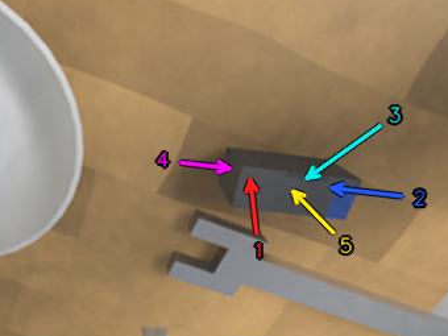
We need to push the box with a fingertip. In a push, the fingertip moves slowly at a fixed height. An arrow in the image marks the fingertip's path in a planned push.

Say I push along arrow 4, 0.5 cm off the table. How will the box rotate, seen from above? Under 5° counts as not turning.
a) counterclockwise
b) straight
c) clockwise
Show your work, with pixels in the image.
The push goes from (181, 162) to (229, 168).
In the image, it goes mostly right.
The center of mass is at (283, 182). Projected to the push's height, it's at (276, 174).
The push's line passes through the center of mass.
Pushing right, through the center of mass, slides it with almost no turn.
Answer: b
